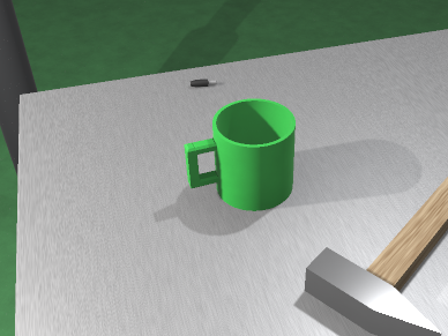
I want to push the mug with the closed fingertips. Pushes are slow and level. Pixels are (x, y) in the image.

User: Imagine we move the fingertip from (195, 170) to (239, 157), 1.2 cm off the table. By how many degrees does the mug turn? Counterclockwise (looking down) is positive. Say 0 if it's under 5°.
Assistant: -23
